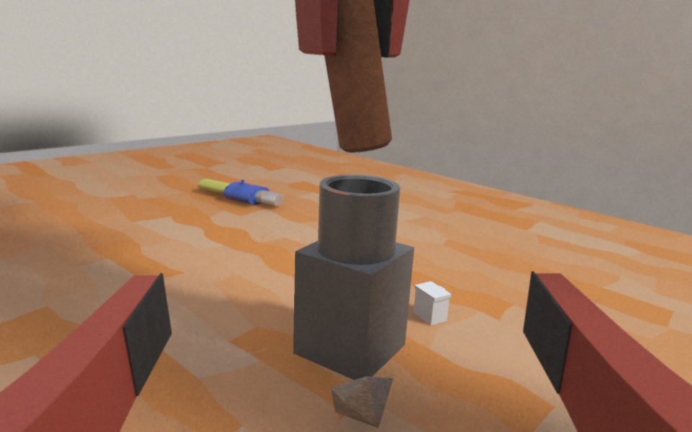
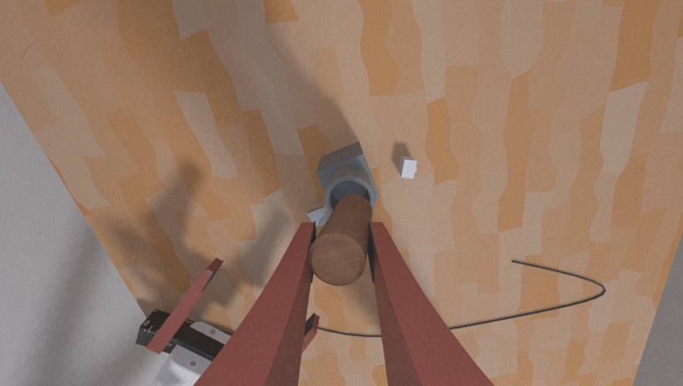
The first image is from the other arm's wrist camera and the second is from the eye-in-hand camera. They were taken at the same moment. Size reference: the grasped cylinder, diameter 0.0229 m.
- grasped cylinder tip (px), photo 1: (366, 147)
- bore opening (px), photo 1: (360, 184)
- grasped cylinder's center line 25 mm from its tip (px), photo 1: (357, 88)
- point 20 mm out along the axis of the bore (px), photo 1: (362, 138)
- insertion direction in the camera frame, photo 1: [-0.05, 0.95, 0.31]
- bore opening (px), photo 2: (349, 201)
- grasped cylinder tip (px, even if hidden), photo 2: (354, 211)
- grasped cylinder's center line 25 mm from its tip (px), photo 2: (349, 225)
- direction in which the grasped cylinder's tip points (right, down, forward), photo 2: [0.16, -0.23, 0.96]
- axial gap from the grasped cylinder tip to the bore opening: 16 mm
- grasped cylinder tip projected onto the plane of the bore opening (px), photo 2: (353, 200)
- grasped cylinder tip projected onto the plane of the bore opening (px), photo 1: (364, 183)
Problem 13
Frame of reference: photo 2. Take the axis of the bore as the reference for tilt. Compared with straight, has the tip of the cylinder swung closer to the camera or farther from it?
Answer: farther
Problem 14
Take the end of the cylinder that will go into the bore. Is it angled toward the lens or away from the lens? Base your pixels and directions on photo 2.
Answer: Away from the lens
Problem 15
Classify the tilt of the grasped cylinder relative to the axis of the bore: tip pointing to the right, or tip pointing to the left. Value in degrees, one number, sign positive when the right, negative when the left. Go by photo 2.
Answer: 8
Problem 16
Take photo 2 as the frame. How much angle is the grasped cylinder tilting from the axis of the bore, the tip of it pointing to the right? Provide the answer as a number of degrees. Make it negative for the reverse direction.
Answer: 8
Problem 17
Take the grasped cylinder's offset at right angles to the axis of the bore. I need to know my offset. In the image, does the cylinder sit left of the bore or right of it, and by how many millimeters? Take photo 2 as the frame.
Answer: Right of it, 2 mm
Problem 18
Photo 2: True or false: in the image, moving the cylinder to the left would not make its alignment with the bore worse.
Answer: True
